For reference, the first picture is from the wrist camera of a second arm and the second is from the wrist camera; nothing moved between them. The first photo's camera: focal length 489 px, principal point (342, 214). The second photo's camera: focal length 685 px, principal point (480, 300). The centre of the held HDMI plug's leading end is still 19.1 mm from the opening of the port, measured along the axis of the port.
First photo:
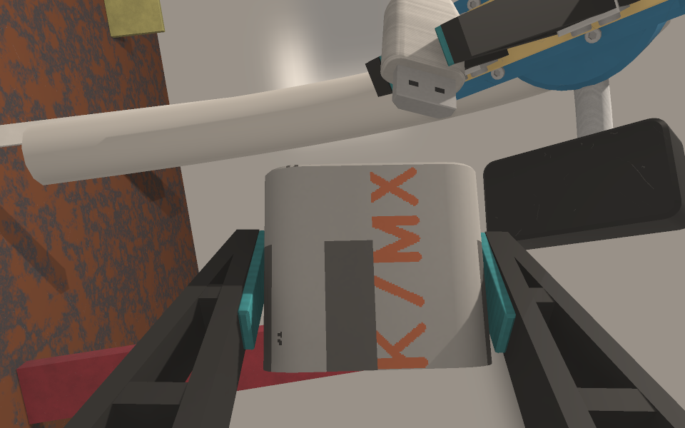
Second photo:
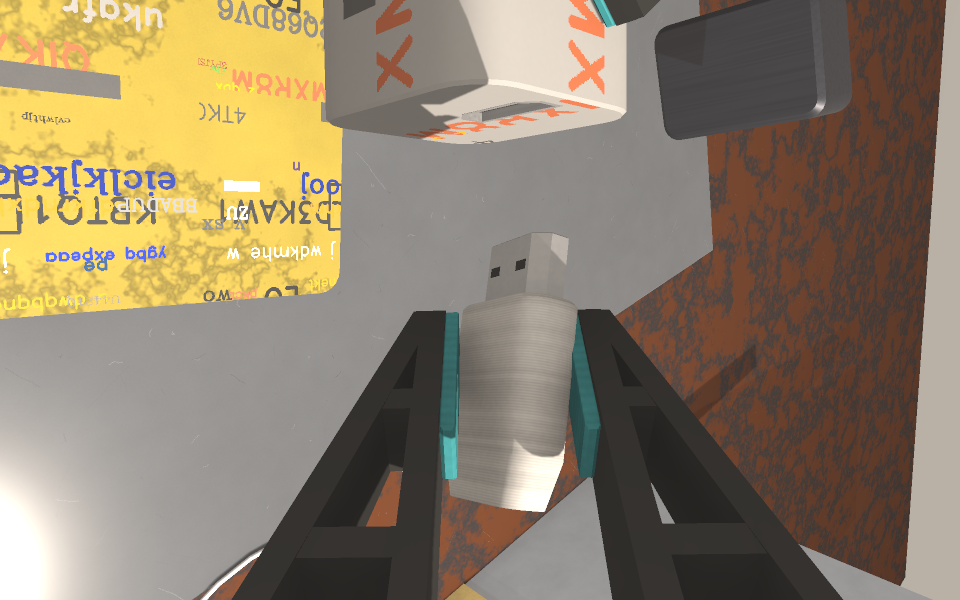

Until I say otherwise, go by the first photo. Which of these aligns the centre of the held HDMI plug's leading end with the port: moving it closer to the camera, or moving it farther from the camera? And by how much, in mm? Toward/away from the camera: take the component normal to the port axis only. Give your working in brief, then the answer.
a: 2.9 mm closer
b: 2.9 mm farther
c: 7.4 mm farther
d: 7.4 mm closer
The first photo: leading end at (422, 108), port at (402, 189)
The second photo: leading end at (524, 243), port at (504, 111)
Let g be the gap along the axis, d the offset away from the first photo's camera, and s the offset to the right in the first photo
s ≈ 5.2 mm
In the first photo it looks 17.7 mm out along the axis: 0.97 g - 0.25 d + 0.01 s = 17.7
In the second photo it looks 2.7 mm across the axis (right is positive): -0.55 d + 0.83 s = 2.7
Solving: g = 19.0 mm, d = 2.9 mm
=> a
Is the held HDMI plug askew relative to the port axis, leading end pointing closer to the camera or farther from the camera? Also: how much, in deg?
closer, 18 deg
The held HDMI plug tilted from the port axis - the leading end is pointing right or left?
left
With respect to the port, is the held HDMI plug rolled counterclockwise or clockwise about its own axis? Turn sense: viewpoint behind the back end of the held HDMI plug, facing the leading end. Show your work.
Across its leading end, its midline runs from (392, 100) to (451, 115)
Matched to the port, that would run from (390, 105) to (454, 110)
So it's rolled about 13° counterclockwise
=> counterclockwise
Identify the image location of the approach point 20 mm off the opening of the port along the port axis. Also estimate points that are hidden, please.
(397, 100)
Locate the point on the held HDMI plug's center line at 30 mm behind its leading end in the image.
(423, 16)
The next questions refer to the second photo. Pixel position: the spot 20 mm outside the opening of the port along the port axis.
(505, 250)
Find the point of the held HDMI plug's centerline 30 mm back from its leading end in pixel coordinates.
(499, 464)
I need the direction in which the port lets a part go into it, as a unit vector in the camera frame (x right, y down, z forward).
[-0.01, -1.00, -0.07]
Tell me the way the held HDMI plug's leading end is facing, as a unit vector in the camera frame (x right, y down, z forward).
[0.12, -0.97, 0.22]
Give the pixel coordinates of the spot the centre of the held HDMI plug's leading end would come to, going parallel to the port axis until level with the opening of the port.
(523, 103)
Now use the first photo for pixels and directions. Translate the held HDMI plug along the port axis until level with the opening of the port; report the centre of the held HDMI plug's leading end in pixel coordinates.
(428, 191)
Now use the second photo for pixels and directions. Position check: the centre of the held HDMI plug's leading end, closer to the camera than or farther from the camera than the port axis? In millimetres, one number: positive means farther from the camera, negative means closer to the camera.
-5.4
